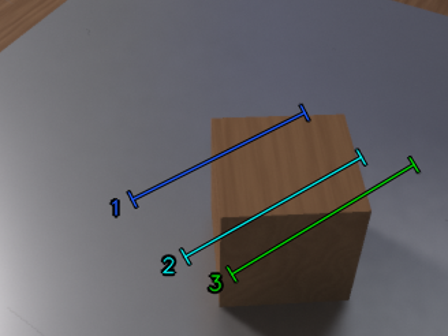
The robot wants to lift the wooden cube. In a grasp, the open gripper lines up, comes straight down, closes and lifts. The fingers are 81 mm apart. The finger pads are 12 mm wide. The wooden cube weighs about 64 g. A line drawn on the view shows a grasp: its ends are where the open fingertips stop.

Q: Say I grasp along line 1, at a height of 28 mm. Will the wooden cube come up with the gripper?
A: No
